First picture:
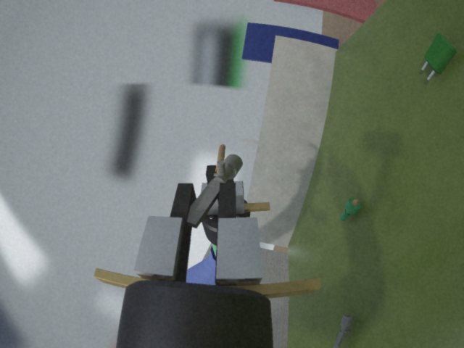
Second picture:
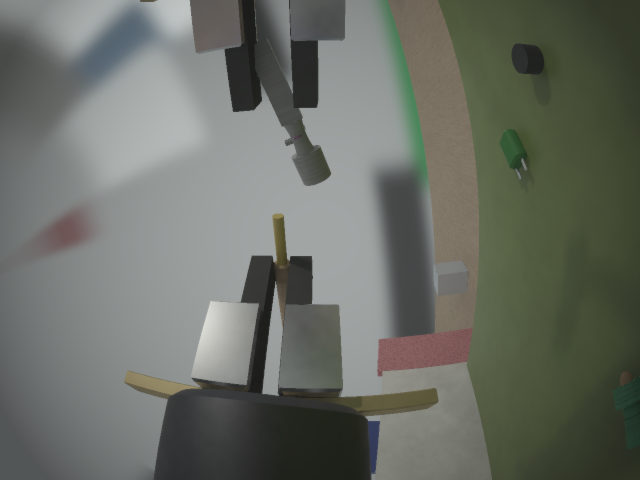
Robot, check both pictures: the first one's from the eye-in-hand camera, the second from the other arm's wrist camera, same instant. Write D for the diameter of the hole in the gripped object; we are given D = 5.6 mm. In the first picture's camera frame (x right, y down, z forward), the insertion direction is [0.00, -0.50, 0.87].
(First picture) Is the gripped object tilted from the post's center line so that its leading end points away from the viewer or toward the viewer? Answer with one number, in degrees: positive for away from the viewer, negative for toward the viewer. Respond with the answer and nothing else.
-6
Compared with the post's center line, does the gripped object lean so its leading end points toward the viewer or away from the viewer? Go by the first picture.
Toward
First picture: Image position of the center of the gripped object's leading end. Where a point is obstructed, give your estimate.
(234, 161)
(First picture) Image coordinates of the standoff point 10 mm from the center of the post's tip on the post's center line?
(217, 190)
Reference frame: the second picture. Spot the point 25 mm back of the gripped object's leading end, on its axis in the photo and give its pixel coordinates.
(298, 134)
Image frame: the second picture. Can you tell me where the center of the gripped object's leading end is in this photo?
(317, 178)
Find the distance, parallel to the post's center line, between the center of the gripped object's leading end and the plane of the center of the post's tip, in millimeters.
8.0 mm
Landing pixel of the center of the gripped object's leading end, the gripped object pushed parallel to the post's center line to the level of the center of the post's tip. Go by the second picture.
(317, 193)
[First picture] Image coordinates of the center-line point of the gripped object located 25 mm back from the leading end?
(222, 177)
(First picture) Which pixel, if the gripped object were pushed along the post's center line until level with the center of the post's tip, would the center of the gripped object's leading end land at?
(234, 157)
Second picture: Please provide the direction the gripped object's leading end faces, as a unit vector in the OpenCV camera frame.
[0.37, 0.77, 0.53]
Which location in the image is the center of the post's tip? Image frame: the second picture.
(278, 215)
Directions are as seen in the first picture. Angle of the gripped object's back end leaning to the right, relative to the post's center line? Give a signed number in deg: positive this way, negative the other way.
-21
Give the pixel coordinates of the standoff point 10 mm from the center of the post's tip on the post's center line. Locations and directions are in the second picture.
(276, 194)
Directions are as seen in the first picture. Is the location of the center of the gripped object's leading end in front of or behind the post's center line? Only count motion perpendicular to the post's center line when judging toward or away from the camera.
In front
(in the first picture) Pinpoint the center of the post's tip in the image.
(217, 184)
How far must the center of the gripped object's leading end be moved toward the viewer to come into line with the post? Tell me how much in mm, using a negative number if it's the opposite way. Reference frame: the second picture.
25.3
